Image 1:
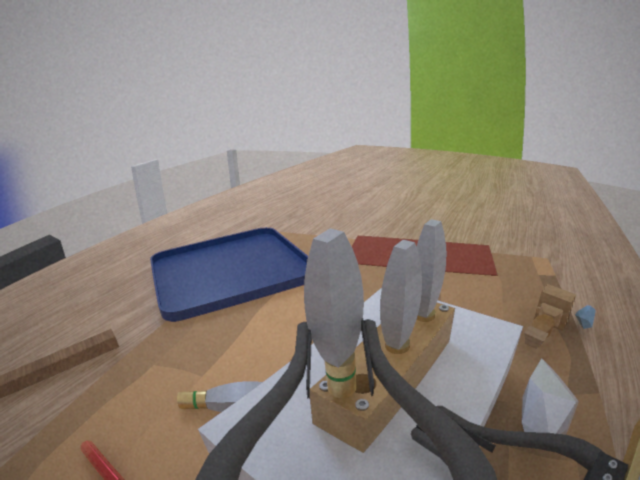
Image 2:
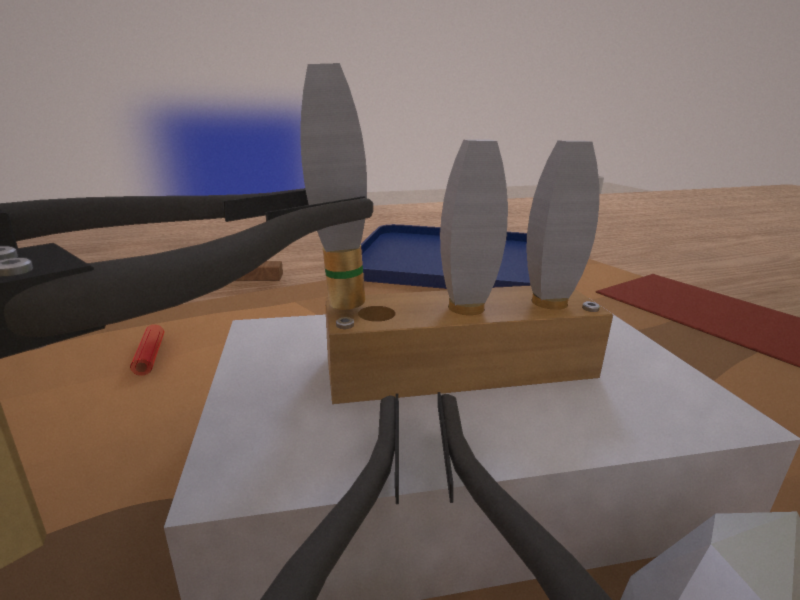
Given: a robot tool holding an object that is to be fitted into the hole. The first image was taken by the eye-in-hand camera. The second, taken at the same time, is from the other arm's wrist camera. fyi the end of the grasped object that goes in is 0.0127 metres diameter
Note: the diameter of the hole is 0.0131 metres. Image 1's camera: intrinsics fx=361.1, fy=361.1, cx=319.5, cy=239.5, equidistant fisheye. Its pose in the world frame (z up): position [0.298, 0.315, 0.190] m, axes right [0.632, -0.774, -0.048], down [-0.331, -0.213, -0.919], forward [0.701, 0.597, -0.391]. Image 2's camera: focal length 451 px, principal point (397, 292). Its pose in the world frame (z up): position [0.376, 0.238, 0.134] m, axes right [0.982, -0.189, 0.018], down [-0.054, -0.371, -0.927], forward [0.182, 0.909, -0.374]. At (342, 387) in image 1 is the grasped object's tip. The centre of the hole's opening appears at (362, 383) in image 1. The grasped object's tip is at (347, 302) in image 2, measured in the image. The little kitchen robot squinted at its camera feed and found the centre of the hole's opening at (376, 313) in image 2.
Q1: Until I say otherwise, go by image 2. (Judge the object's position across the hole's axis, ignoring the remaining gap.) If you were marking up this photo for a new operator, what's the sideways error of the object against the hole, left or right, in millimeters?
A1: Left, 10.1 mm
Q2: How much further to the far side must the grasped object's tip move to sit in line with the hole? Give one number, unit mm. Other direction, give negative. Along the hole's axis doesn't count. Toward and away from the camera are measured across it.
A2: -3.2
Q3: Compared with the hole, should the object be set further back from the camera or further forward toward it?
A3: Further forward
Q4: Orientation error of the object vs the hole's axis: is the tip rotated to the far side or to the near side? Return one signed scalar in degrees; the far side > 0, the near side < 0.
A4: 0
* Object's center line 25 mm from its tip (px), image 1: (338, 347)
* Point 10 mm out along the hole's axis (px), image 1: (362, 367)
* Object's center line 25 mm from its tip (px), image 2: (340, 232)
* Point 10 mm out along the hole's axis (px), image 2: (376, 286)
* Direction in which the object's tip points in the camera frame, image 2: [0.05, 0.92, 0.39]
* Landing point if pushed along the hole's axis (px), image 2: (347, 310)
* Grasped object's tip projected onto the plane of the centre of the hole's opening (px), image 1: (342, 392)
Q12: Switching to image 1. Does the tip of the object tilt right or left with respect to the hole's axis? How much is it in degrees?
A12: 2° right
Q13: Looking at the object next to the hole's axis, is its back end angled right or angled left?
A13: Left
